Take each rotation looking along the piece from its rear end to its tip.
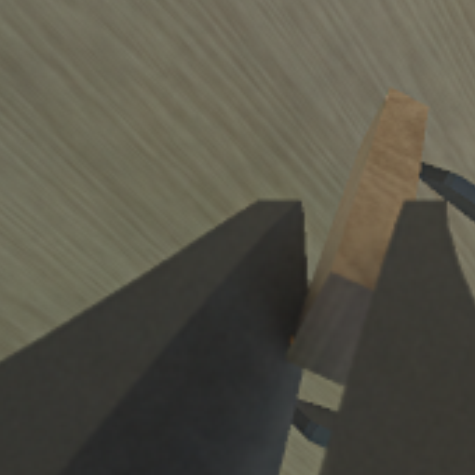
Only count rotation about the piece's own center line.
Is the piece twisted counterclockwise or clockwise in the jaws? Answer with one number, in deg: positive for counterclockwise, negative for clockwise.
-28
